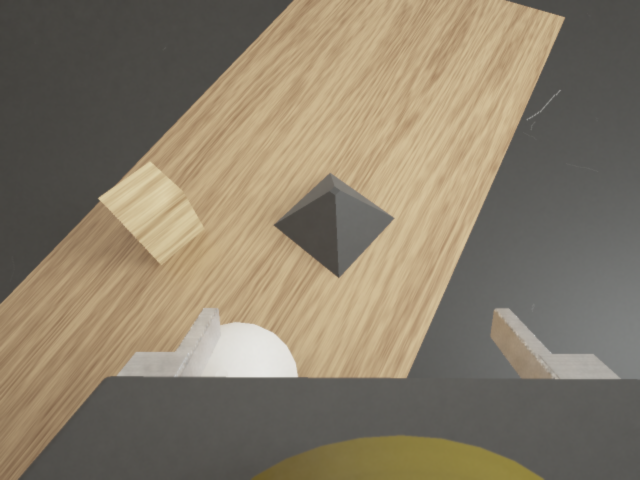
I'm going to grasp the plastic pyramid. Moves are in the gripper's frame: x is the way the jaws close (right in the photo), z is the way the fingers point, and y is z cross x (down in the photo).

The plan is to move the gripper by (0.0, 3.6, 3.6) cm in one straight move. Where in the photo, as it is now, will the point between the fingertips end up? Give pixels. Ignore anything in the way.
(348, 350)

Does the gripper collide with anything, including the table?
Yes.

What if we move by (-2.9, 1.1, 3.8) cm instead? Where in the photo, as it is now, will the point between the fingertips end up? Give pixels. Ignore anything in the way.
(288, 302)

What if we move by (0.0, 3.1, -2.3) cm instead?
(357, 435)

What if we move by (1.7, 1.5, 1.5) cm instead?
(391, 335)

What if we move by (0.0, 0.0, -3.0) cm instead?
(361, 371)

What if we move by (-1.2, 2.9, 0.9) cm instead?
(323, 371)

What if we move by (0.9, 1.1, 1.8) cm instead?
(372, 324)

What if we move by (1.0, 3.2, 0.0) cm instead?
(377, 393)
